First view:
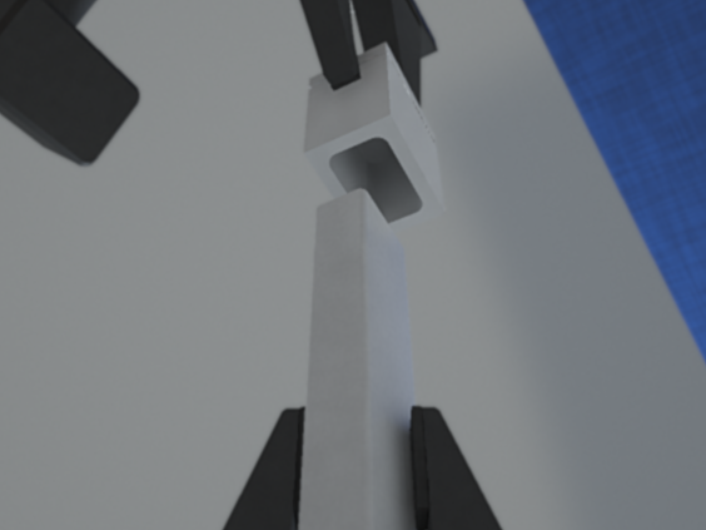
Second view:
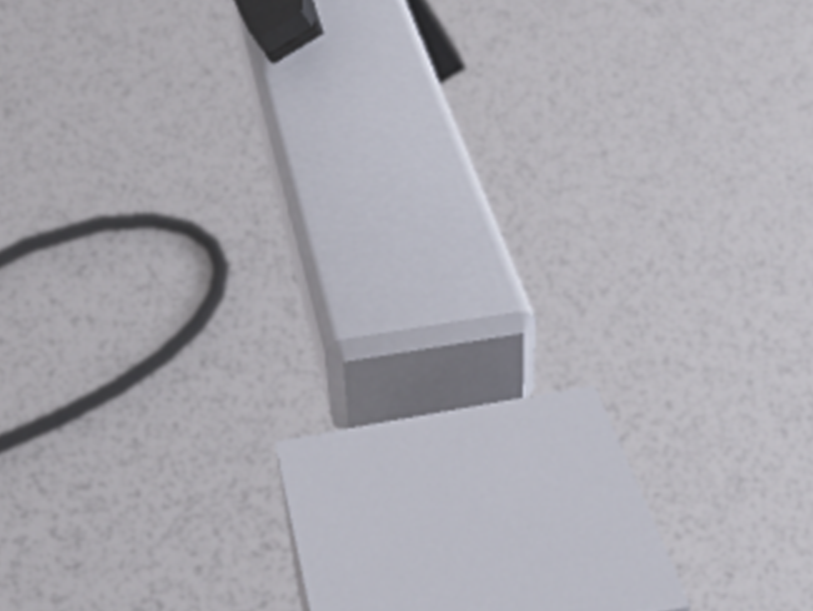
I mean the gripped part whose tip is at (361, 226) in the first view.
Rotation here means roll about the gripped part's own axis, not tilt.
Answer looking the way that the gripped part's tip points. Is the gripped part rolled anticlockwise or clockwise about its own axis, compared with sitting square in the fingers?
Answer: Anticlockwise
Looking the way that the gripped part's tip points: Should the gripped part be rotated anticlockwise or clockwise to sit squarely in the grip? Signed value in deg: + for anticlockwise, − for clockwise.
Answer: -27
